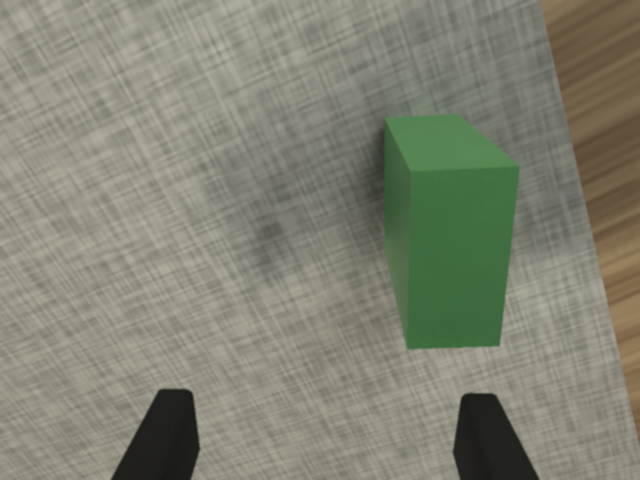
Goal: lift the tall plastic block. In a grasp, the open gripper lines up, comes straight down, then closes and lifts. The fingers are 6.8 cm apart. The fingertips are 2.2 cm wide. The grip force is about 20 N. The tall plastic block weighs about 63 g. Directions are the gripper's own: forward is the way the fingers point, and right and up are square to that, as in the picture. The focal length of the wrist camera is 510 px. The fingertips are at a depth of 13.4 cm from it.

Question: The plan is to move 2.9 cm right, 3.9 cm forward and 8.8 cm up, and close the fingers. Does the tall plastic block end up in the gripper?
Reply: No
